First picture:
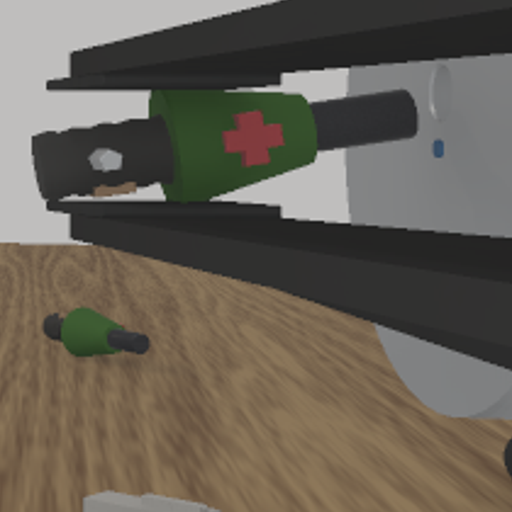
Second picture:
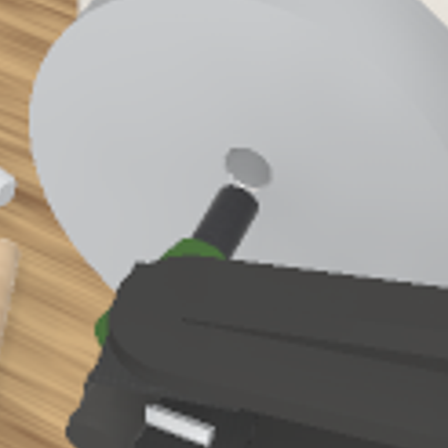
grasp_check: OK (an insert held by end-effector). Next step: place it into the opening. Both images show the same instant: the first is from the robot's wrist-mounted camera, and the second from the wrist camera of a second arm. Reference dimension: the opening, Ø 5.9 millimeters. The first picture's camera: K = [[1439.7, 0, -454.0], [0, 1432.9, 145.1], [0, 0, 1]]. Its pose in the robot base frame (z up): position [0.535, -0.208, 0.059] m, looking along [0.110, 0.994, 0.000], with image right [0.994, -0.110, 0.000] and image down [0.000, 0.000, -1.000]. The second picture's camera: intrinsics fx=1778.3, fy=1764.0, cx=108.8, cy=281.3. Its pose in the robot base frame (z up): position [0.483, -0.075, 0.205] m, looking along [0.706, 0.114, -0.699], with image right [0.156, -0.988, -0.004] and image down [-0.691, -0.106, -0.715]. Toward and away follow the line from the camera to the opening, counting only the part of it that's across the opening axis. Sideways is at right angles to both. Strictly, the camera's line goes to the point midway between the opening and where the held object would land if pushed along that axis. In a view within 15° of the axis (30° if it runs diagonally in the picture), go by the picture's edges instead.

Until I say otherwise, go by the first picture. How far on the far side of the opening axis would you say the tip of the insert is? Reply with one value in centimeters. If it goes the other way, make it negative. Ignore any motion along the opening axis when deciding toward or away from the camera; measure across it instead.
-0.1

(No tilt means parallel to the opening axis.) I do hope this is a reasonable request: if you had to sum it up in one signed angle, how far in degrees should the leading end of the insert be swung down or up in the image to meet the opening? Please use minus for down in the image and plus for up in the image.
-9°
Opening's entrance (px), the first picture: (440, 92)
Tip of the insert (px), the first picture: (408, 113)
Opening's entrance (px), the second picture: (247, 169)
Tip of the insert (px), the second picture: (239, 200)
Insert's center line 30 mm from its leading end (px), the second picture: (128, 387)
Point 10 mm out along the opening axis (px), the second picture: (212, 218)
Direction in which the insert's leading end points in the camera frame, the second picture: [0.45, -0.73, 0.52]
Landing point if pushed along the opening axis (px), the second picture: (250, 184)
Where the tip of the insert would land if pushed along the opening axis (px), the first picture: (442, 113)

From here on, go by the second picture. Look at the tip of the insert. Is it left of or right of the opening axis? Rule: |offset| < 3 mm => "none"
none
